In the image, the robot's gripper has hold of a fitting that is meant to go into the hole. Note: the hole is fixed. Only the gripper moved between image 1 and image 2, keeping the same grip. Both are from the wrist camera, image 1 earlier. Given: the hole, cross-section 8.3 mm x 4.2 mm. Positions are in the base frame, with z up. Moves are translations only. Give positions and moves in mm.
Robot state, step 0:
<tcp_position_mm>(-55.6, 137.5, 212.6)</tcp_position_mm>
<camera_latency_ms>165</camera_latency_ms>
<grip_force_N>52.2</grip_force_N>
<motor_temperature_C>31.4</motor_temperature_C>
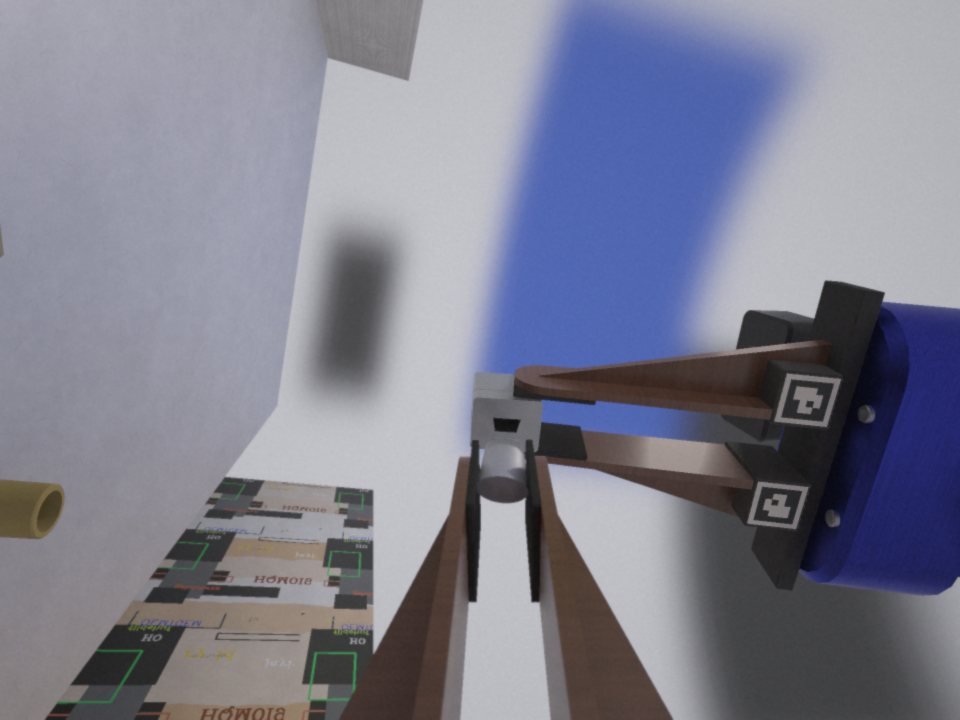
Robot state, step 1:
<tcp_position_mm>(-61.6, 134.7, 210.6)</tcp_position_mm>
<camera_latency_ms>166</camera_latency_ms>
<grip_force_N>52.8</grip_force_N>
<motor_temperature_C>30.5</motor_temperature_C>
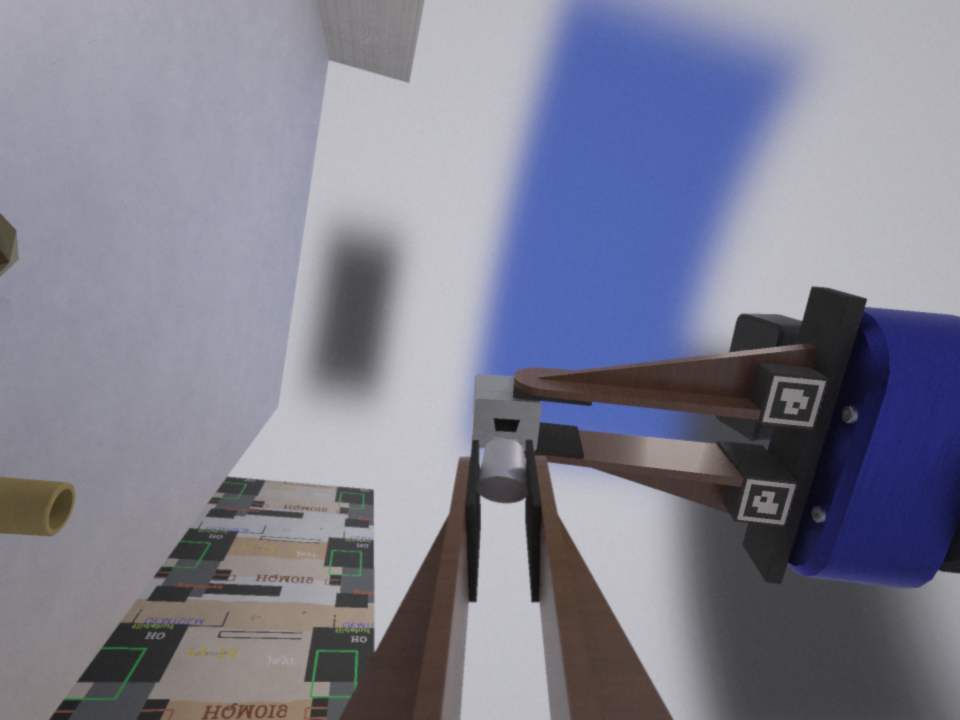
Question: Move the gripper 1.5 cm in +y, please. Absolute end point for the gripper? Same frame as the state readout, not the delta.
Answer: (-61.6, 149.7, 210.6)

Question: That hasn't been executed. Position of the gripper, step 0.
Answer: (-55.6, 137.5, 212.6)

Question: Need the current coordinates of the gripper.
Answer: (-61.6, 134.7, 210.6)

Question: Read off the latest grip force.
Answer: 52.8 N
